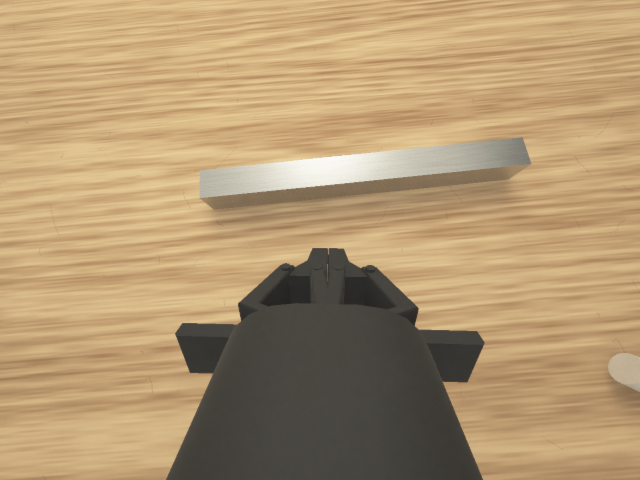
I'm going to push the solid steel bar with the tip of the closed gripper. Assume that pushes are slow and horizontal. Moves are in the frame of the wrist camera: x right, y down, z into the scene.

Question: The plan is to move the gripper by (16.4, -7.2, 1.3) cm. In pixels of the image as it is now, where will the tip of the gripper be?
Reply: (584, 150)

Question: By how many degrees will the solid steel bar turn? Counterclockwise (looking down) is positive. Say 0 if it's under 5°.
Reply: 0
